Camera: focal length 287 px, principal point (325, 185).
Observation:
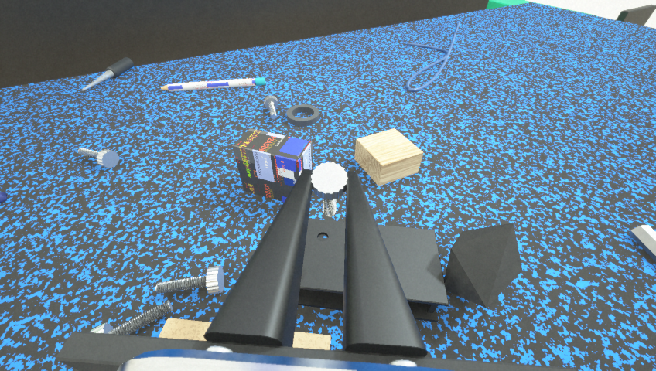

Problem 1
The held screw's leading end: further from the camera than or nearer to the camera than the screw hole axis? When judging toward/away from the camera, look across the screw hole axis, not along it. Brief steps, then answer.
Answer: Lower end at (329, 211), screw hole at (322, 236)
Gap along the axis ≈ 26.1 mm
Pushed straight in, it lands at (329, 243)
Its miss has a component of 6.4 px nearer to the camera
Scale that way ≈ 1.49 px/mm
Offset = 6.4 / 1.49 = 4.3 mm
=> nearer
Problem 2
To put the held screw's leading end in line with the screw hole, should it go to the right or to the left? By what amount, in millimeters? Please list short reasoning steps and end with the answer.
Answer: Lower end at (329, 211), screw hole at (322, 236)
Gap along the axis ≈ 26.1 mm
Pushed straight in, it lands at (329, 243)
Its miss has a component of 6.5 px to the right
Scale that way ≈ 1.8 px/mm
Offset = 6.5 / 1.8 = 3.6 mm
=> 3.6 mm left
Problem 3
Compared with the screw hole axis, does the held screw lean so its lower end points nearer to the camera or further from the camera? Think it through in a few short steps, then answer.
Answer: Lower end at (329, 211)
30 mm back along its center line: (329, 180)
If it were straight, that would be at (330, 163)
The difference has a component of 14.4 px nearer to the camera
At about 1.61 px/mm, that's 14.4 / 1.61 = 8.9 mm
Its tail end leans asin(8.9 / 30) = 17° that way, so its lower end points further from the camera
=> further
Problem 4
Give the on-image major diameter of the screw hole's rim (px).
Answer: 11
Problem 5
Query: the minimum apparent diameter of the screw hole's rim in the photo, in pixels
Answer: 9
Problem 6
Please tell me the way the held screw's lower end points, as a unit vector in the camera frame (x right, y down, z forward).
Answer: [0.02, 0.49, 0.87]
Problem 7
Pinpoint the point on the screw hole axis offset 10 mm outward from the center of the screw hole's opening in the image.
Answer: (322, 225)
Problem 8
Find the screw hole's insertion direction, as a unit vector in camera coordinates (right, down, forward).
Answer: [0.00, 0.73, 0.69]
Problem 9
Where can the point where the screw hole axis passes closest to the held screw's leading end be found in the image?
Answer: (322, 205)
